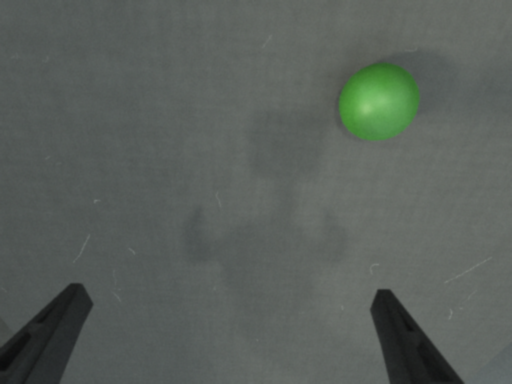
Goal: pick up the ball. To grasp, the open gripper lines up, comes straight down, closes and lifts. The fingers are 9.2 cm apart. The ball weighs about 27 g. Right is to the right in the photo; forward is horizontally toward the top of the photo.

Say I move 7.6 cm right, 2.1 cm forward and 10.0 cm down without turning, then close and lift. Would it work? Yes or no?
No
